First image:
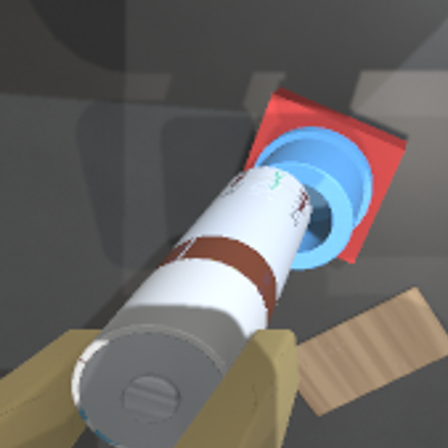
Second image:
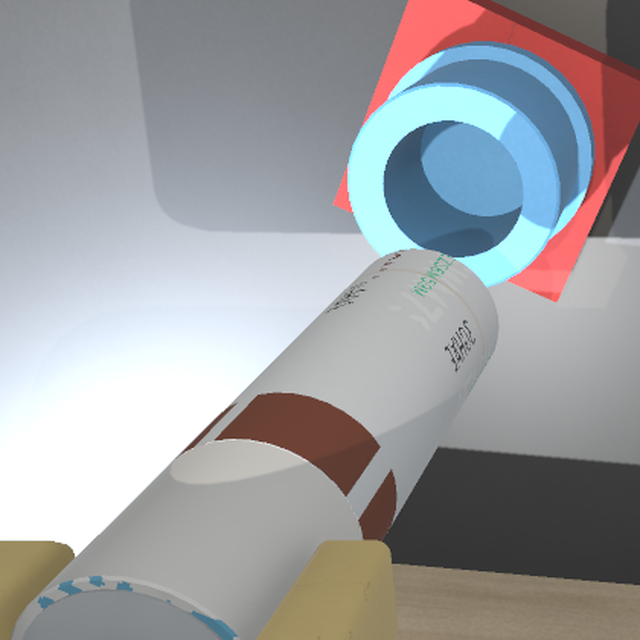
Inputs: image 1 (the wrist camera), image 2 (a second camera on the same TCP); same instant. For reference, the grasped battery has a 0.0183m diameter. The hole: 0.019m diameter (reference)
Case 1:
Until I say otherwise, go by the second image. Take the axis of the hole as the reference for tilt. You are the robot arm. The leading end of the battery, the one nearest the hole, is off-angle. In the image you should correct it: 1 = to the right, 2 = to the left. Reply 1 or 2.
2
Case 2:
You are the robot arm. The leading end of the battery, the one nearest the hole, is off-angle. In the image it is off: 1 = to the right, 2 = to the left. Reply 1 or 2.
1
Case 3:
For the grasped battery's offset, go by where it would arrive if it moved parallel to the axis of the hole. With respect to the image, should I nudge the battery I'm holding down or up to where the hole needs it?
up
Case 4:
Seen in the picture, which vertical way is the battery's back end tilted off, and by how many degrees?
Down, 2°
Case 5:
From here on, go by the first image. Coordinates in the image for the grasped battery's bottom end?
[267, 207]
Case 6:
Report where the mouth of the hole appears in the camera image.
[294, 218]
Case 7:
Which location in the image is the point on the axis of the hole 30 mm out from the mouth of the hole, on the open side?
[261, 274]
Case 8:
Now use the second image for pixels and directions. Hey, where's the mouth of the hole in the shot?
[453, 190]
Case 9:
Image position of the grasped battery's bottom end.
[425, 318]
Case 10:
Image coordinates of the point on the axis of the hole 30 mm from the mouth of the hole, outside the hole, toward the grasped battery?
[392, 260]
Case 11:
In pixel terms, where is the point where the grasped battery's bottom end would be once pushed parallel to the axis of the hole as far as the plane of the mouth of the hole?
[460, 266]
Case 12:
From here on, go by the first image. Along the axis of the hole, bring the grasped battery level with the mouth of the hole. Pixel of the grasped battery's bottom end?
[289, 176]
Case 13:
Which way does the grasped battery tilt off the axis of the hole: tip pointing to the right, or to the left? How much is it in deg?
3° left
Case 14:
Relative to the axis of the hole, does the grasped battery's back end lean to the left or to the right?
right
